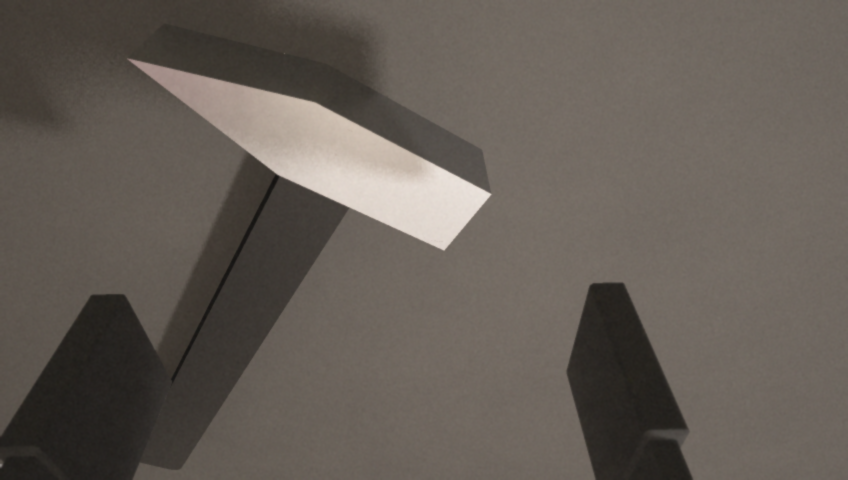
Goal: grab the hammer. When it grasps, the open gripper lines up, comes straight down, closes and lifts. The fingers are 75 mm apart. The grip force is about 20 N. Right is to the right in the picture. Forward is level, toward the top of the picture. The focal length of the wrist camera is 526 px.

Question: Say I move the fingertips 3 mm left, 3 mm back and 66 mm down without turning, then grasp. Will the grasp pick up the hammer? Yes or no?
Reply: Yes

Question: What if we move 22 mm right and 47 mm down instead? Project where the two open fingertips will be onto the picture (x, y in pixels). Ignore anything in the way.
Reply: [313, 187] and [617, 181]

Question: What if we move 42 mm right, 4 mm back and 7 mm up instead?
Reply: [387, 386] and [820, 375]
